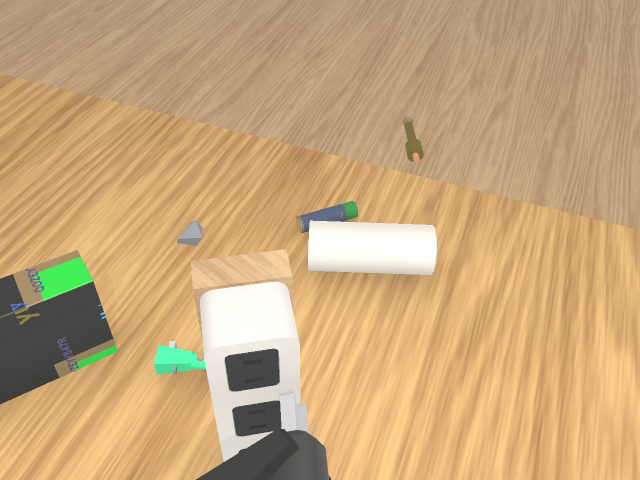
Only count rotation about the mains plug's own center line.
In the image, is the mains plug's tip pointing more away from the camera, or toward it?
Away
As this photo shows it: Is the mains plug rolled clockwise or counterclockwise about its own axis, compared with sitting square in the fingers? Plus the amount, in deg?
0°
